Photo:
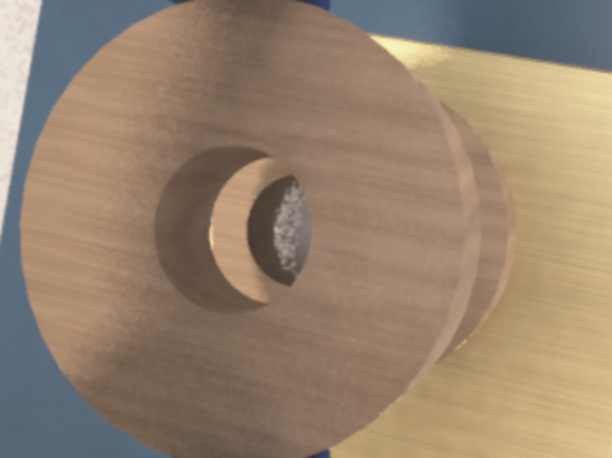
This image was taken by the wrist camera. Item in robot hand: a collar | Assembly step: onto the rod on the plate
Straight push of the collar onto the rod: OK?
Yes. It's lined up and straight, so guide it straight on.
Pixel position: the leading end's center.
(278, 230)
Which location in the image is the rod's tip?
(298, 230)
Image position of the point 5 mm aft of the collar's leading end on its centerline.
(250, 229)
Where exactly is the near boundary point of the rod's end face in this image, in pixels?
(352, 230)
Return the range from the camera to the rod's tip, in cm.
7.3 cm
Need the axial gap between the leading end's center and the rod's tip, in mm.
5.3 mm
